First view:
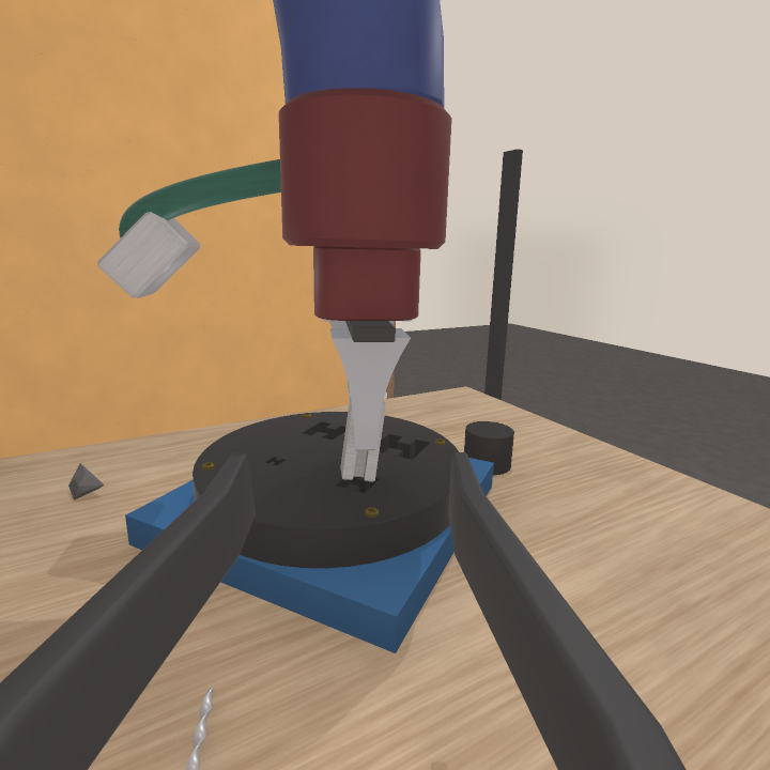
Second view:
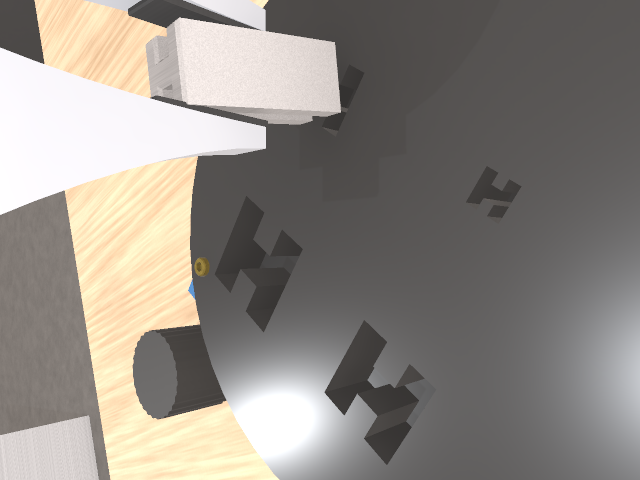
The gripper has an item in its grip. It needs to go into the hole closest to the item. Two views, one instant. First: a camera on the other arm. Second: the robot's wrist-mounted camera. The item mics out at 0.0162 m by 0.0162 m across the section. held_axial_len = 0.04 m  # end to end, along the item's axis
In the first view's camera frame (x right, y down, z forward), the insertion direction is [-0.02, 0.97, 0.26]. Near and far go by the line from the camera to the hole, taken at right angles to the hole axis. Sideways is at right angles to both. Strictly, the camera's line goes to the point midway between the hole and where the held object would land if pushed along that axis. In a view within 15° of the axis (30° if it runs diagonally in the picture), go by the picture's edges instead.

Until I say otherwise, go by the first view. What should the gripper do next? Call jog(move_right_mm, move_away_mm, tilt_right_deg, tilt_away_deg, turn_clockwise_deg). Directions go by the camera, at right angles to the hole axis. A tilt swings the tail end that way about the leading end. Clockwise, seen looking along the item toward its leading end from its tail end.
jog(0.4, 0.7, -7, -7, 34)
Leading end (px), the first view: [357, 475]
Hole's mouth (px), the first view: [357, 482]
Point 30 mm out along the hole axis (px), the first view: [358, 427]
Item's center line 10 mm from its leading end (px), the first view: [359, 456]
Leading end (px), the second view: [318, 85]
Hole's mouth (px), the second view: [328, 92]
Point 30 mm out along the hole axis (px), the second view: [233, 62]
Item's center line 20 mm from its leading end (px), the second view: [249, 79]
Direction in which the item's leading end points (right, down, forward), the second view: [0.78, -0.11, 0.62]
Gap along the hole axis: 4.1 mm
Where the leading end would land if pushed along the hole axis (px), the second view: [330, 89]
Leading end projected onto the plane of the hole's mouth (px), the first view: [356, 482]
